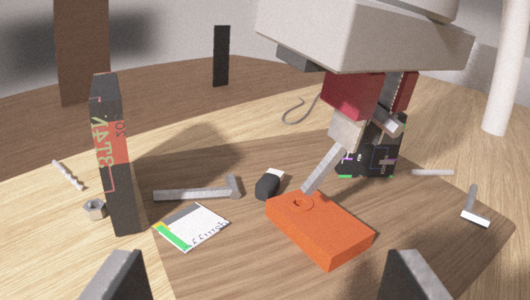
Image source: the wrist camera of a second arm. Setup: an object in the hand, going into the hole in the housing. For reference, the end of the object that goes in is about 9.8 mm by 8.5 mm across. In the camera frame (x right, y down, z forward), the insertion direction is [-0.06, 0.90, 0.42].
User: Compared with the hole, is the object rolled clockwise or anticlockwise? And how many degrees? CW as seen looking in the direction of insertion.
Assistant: Can't tell exactly from this view: somewhere between 25 degrees clockwise and 6 degrees anticlockwise. I'd look again from closer, or from another side.
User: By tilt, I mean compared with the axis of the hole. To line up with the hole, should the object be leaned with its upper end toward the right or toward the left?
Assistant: Its upper end should be leaned toward the left.
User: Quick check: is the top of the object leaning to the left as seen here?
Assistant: No.
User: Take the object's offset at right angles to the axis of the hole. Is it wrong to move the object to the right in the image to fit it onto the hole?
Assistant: Yes
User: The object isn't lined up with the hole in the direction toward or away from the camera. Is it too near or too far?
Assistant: Too near
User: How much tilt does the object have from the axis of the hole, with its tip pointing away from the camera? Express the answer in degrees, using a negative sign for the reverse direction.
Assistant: -9
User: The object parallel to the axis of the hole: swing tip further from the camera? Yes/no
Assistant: Yes
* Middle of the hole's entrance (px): (300, 202)
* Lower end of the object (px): (305, 192)
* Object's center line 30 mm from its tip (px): (335, 155)
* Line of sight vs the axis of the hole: 56 degrees
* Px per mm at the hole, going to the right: 1.4
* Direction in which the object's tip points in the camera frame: [-0.56, 0.77, 0.31]
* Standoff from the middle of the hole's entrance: 0.020 m
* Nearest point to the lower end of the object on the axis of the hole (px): (303, 177)
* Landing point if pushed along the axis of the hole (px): (301, 217)
